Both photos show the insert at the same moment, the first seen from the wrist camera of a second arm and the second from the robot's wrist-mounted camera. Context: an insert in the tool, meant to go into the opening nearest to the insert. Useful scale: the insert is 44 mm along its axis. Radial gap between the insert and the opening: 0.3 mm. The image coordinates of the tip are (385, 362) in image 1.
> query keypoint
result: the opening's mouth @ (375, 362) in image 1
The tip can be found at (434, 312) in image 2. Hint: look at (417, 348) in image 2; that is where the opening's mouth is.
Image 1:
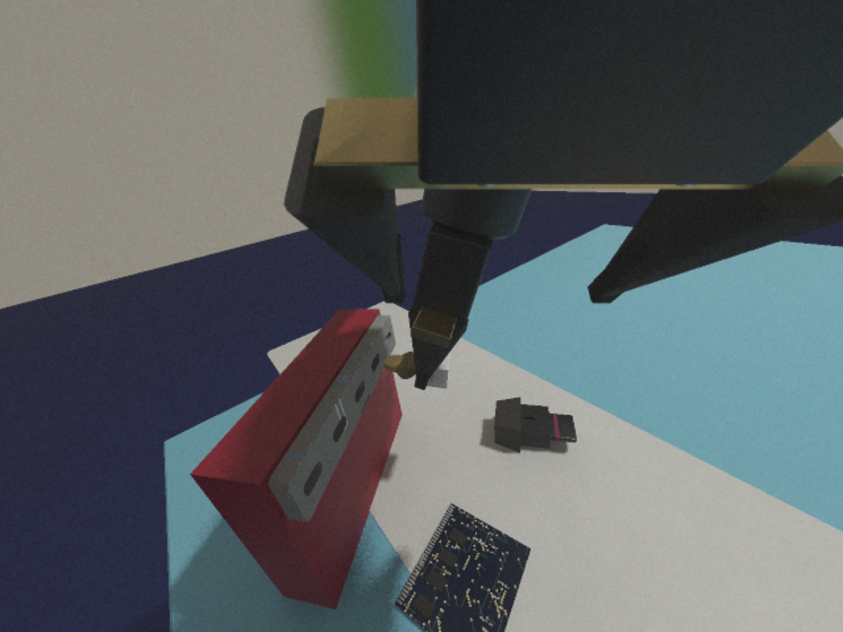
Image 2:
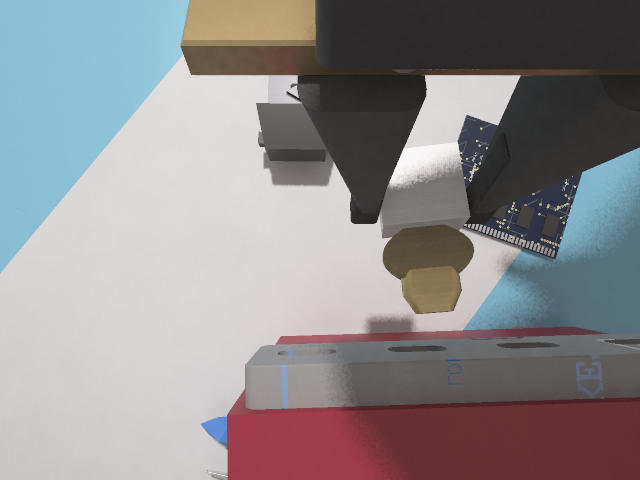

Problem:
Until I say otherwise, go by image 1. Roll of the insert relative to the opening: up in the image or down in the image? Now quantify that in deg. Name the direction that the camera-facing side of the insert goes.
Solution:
up, 7 degrees

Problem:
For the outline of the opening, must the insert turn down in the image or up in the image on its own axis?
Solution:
down

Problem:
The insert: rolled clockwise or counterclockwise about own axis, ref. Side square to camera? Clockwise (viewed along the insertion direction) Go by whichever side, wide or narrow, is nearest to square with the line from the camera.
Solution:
counterclockwise

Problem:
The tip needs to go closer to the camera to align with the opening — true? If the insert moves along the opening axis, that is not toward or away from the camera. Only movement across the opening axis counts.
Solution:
no

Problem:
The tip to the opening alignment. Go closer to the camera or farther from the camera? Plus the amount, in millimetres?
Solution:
farther, 5.8 mm

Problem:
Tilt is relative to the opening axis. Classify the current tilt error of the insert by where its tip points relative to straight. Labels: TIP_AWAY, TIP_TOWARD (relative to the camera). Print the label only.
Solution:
TIP_TOWARD

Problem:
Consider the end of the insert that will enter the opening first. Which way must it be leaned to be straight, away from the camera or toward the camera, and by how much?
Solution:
Away from the camera, 7°

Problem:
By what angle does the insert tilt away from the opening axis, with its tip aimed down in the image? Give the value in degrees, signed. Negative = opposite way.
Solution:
-5

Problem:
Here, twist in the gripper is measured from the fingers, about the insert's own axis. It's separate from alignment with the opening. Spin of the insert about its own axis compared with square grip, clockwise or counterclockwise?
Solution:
clockwise

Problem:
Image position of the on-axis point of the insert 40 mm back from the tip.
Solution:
(443, 369)

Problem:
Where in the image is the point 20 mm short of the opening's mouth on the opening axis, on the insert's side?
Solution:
(402, 363)

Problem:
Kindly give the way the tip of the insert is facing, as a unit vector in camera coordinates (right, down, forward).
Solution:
[-0.99, -0.10, 0.14]

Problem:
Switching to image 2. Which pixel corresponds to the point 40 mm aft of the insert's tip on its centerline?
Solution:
(415, 171)

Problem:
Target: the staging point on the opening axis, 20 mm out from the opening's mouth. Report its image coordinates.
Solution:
(413, 274)

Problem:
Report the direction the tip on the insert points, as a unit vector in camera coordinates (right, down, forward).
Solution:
[0.07, 0.97, -0.24]

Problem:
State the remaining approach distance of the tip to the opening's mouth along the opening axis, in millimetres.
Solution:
9.9 mm

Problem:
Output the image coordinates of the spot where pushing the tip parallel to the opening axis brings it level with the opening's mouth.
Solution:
(436, 350)

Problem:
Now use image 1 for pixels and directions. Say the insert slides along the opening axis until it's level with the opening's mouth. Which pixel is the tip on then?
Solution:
(372, 361)

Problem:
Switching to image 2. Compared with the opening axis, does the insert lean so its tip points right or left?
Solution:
right

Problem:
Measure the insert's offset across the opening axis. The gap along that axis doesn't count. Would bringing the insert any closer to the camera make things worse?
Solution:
Yes

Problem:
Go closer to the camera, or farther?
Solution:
Farther.
